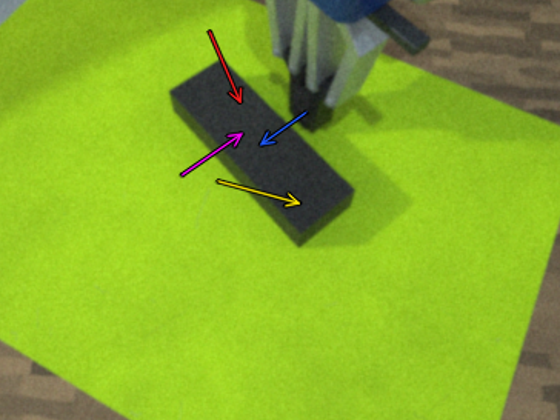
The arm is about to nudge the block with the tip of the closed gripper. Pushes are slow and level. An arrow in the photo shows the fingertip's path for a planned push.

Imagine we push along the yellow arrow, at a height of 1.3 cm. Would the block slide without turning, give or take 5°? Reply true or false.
false

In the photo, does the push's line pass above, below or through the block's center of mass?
Below it

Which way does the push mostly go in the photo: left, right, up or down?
right

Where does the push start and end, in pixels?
From (218, 181) to (298, 203)
